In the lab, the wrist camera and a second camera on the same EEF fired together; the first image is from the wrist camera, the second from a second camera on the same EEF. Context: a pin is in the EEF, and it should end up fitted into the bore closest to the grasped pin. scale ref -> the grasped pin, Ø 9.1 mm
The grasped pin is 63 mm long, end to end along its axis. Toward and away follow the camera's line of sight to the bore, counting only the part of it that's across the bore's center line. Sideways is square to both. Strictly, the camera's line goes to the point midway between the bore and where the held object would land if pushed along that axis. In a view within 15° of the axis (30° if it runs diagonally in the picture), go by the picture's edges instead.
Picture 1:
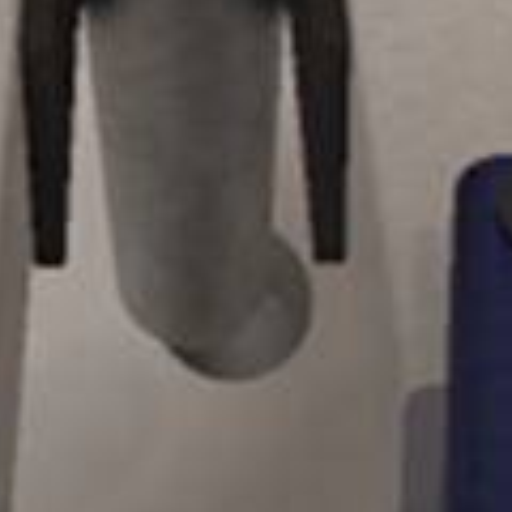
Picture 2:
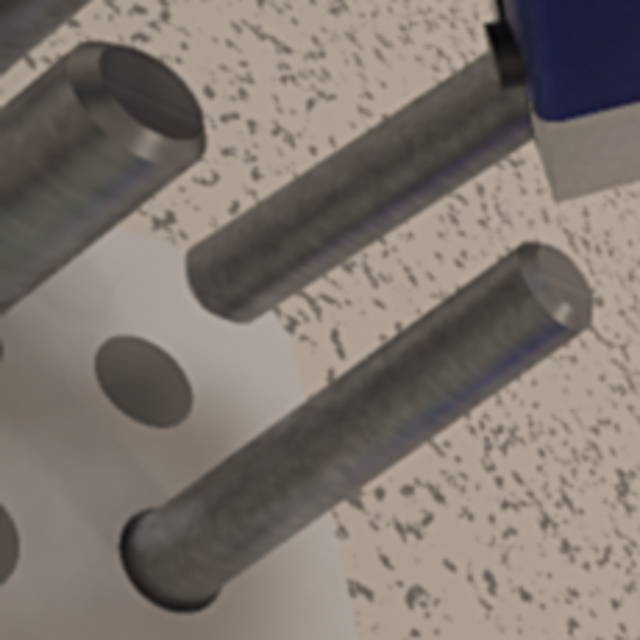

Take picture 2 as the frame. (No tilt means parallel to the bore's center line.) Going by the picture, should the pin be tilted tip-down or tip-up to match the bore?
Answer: tip-down
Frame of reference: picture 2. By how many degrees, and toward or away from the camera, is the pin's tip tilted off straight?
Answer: 3.5 degrees, toward the camera.
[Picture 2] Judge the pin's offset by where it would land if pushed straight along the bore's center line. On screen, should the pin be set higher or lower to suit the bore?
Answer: lower
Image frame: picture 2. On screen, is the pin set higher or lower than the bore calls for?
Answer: higher
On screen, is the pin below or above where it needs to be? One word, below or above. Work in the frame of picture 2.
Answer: above
